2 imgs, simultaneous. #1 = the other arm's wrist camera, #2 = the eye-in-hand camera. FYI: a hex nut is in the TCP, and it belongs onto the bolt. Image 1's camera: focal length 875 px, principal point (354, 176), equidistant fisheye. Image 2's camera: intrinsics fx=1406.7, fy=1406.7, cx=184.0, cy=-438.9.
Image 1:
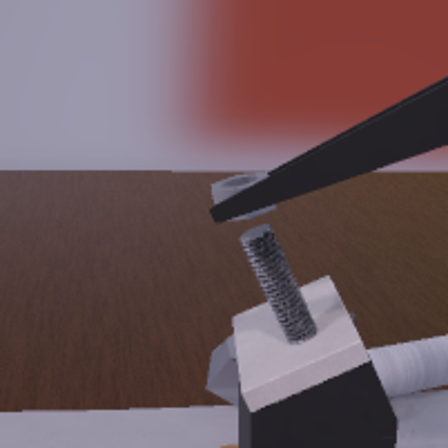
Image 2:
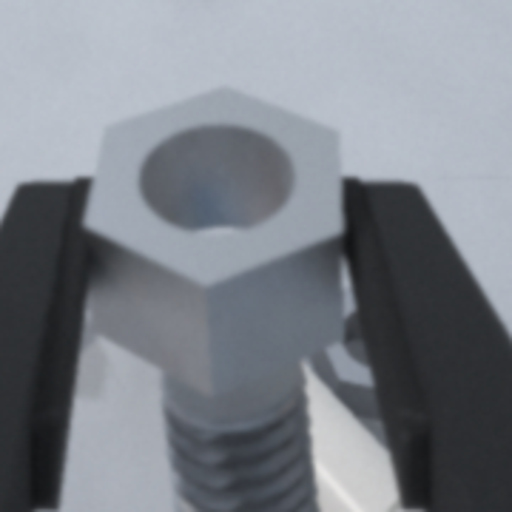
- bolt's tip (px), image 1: (255, 231)
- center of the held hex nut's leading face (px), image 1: (246, 211)
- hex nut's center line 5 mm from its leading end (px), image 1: (242, 193)
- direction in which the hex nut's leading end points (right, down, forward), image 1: [0.18, 0.95, 0.24]
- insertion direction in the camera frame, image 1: [0.37, 0.90, 0.24]
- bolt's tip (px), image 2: (231, 371)
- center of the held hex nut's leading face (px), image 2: (221, 283)
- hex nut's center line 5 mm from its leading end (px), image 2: (218, 221)
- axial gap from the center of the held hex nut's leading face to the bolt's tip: 6 mm
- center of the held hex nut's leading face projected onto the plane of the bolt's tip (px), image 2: (231, 372)
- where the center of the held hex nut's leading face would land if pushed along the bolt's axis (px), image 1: (255, 231)

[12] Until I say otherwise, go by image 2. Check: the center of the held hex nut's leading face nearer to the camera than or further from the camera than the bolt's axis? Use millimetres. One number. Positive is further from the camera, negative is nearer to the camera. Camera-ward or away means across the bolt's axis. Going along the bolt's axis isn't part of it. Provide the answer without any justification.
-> 0

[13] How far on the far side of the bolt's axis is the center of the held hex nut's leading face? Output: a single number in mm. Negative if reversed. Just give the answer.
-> 0

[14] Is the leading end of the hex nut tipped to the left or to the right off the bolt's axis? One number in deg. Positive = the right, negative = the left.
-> -3

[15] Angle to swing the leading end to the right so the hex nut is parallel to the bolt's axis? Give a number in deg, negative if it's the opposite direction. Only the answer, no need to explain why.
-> 3

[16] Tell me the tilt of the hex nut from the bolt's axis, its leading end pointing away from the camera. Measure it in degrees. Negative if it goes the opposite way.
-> 11

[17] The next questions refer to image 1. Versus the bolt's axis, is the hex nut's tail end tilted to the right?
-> yes
